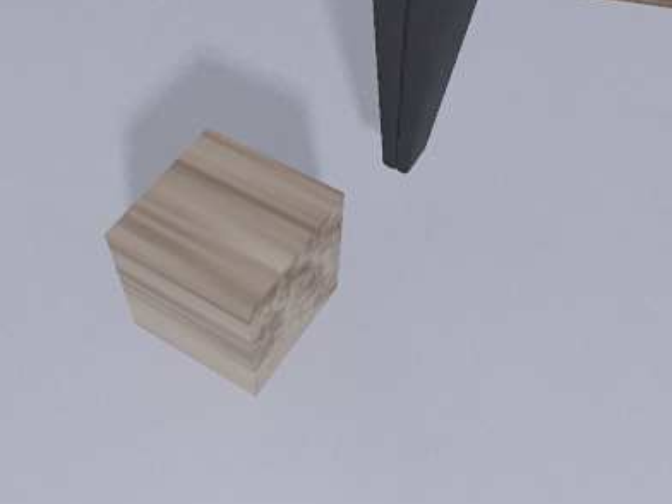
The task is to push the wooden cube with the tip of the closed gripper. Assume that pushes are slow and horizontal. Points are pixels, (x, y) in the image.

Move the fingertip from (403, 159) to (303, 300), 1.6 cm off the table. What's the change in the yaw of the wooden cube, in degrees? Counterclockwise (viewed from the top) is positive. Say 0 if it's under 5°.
-40
